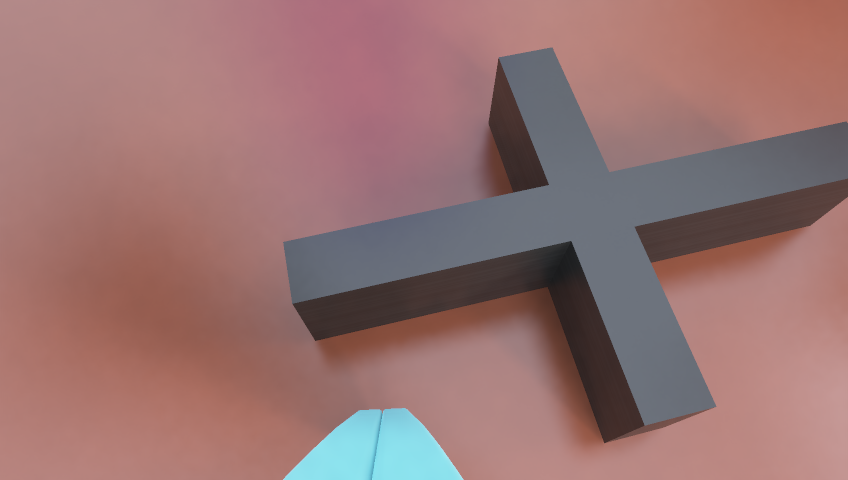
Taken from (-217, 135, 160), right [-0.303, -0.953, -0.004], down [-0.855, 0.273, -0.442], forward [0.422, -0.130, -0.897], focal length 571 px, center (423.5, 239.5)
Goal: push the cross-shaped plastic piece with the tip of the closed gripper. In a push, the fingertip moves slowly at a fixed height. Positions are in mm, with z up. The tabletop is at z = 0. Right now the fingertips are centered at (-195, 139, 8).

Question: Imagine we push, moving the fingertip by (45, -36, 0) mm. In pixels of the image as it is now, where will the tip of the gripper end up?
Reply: (460, 245)

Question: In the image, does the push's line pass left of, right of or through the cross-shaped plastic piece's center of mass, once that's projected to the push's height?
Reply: Left of it

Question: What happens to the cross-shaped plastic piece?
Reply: It slides, and turns clockwise by about 15° (seen from above).

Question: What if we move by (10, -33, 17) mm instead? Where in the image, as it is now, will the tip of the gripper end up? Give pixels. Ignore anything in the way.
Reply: (497, 341)

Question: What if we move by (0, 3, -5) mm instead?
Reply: (375, 440)
